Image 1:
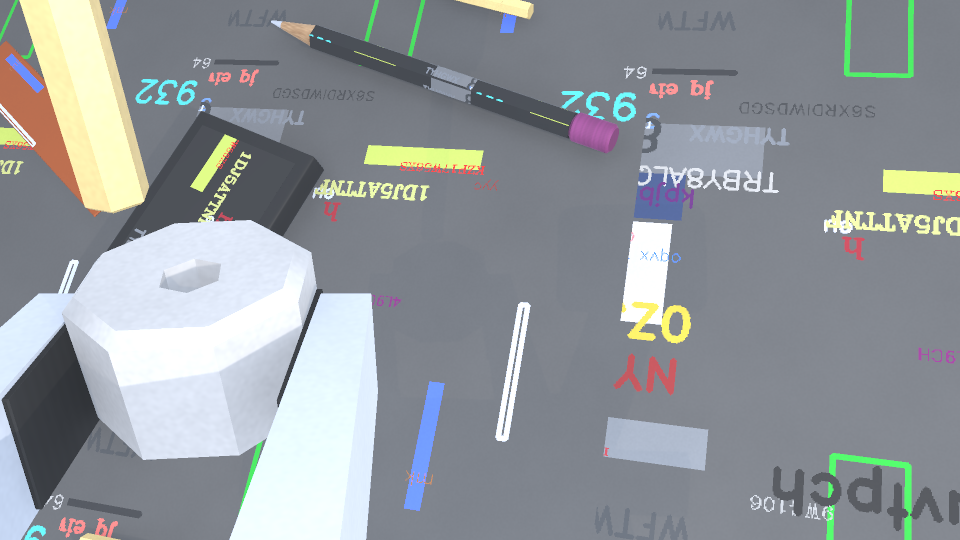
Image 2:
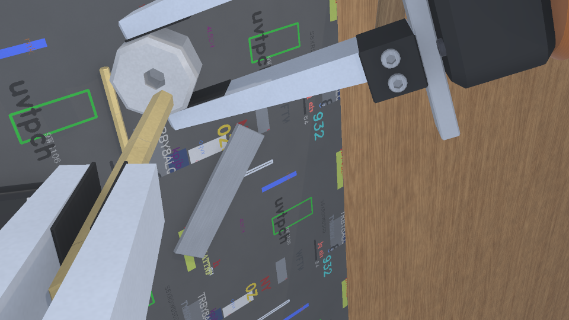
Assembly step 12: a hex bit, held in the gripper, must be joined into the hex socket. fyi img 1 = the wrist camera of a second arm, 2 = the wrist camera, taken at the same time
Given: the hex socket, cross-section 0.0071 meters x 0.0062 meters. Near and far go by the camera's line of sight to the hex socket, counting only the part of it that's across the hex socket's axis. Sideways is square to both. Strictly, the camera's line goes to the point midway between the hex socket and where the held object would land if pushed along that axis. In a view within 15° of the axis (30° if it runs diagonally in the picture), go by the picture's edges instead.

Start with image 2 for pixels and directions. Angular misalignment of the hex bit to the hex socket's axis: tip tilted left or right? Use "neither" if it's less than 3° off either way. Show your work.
Tip at [163, 99]
30 mm back along its center line: [140, 147]
If it were straight, that would be at [139, 147]
The difference has a component of 0.9 px right
At about 4.33 px/mm, that's 0.9 / 4.33 = 0.2 mm
Its back end leans asin(0.2 / 30) = 0° that way
So: neither

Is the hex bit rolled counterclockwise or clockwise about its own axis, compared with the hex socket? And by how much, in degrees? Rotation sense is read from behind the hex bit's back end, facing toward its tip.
0°
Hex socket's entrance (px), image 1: [190, 275]
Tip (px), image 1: [118, 200]
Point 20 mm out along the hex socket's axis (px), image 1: [147, 100]
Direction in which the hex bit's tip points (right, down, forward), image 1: [0.03, 0.85, 0.53]
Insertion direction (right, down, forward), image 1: [0.03, 0.85, 0.53]
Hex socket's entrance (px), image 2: [154, 79]
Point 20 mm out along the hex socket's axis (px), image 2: [139, 104]
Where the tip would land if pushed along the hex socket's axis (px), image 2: [170, 85]
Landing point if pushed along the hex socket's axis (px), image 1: [145, 294]

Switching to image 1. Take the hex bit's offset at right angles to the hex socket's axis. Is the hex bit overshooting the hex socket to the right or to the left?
left

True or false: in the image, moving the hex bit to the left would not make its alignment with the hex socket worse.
False

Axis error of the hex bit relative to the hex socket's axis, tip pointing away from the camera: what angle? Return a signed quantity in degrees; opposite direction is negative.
0
